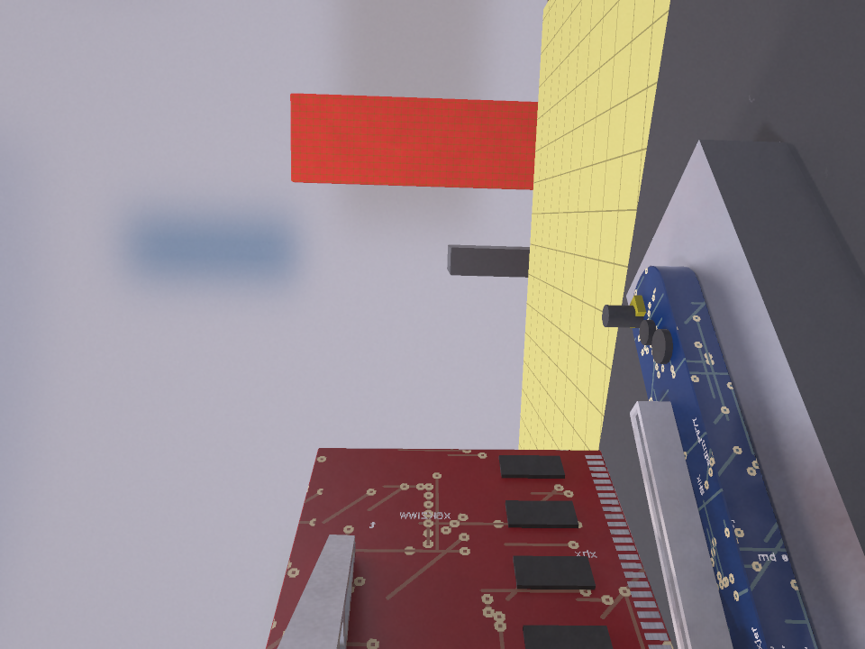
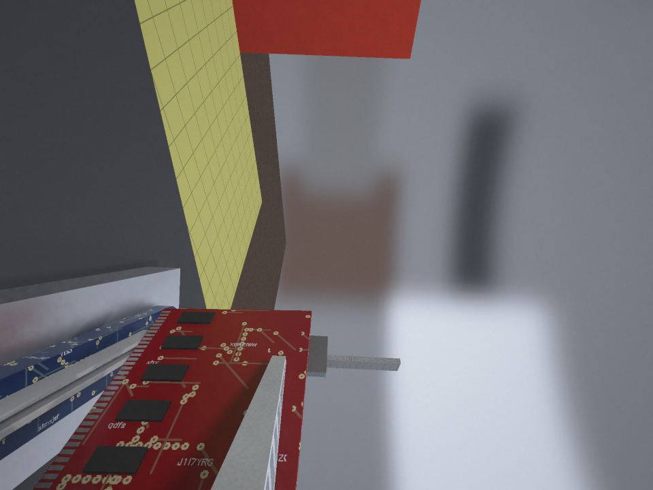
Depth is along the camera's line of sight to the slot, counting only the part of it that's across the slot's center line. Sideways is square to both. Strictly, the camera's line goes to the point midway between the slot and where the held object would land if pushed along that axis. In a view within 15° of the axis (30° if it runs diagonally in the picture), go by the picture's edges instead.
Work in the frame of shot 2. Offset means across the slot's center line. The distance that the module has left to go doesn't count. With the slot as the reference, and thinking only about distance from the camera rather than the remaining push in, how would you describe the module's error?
Further from the camera than the target

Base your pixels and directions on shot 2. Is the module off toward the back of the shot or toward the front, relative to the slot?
Toward the back

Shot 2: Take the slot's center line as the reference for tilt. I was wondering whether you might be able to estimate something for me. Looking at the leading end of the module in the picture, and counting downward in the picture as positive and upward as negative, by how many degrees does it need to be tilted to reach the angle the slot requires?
-2°

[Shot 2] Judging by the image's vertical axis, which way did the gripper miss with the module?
Down

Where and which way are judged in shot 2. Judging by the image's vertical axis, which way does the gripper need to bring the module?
Up

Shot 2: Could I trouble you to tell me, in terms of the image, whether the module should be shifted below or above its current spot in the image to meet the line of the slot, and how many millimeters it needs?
Above, 1 mm

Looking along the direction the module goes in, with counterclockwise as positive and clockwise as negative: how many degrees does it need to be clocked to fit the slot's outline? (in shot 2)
-26°

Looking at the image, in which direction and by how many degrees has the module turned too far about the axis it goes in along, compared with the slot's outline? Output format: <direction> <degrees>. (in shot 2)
counterclockwise 26
